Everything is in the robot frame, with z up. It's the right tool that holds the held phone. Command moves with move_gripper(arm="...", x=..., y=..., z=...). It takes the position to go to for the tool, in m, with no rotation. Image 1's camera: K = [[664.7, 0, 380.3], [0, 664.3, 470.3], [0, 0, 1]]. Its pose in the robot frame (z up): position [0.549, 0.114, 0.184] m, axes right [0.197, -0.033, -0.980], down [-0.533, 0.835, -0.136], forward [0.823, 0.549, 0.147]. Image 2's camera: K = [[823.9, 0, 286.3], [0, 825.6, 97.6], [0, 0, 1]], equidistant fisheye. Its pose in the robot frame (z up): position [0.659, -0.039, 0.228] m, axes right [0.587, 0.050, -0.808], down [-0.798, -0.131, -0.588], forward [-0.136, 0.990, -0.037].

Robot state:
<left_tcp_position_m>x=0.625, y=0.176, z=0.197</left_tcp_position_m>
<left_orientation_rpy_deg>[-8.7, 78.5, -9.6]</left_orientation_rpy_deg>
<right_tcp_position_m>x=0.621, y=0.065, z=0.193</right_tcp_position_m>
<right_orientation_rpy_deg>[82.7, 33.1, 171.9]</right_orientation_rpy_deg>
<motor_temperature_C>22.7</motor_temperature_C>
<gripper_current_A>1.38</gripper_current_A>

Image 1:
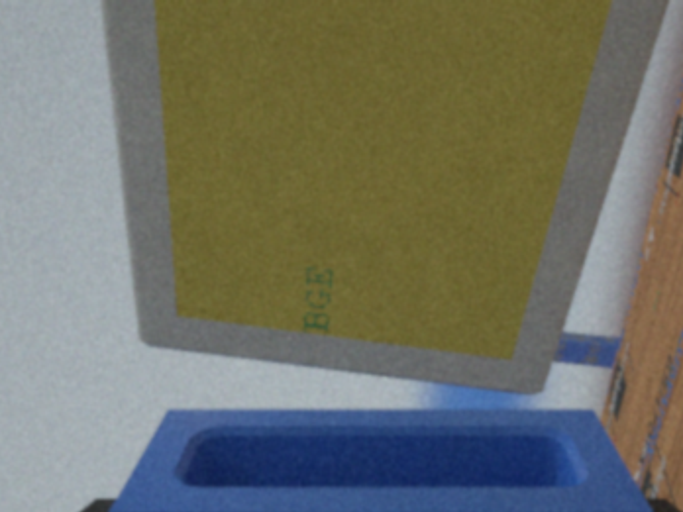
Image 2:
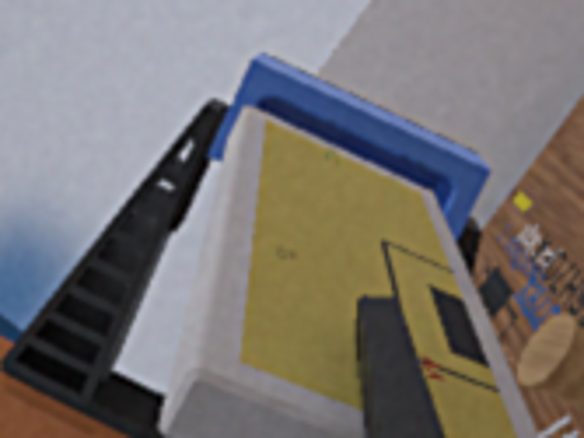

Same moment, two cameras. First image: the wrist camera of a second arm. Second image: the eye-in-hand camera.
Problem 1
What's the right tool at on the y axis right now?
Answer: 0.065
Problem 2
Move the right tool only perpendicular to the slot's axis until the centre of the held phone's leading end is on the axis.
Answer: move_gripper(arm="right", x=0.622, y=0.065, z=0.189)
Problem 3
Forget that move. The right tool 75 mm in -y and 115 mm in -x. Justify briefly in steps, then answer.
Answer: Now at x=0.621, y=0.065, z=0.193
Move by x=-0.115, y=-0.075, z=0.000
x: 0.621 - 0.115 = 0.506
y: 0.065 - 0.075 = -0.010
z: 0.193 + 0.000 = 0.193
Answer: move_gripper(arm="right", x=0.506, y=-0.010, z=0.193)
